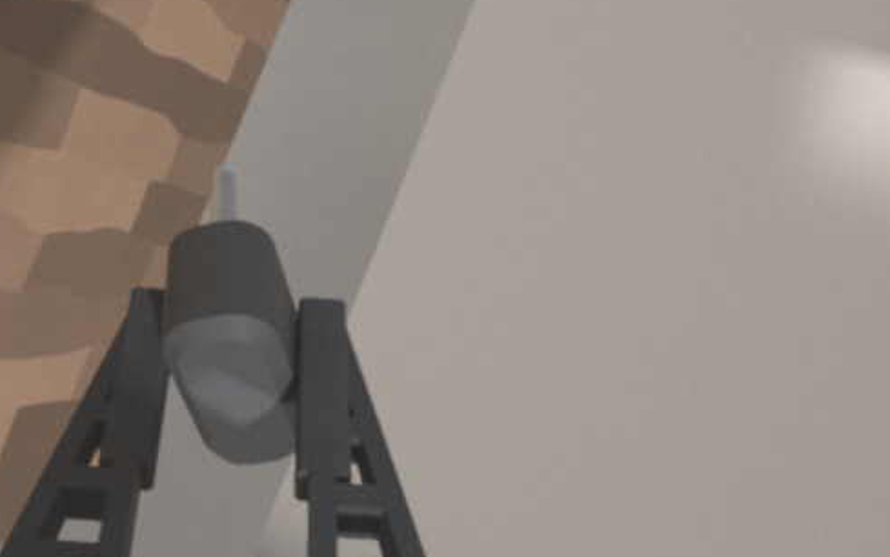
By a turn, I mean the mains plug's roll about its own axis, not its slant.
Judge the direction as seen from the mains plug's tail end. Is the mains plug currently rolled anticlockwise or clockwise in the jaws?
anticlockwise
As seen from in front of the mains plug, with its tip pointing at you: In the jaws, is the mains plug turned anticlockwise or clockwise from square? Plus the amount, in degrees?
clockwise, 15.7°
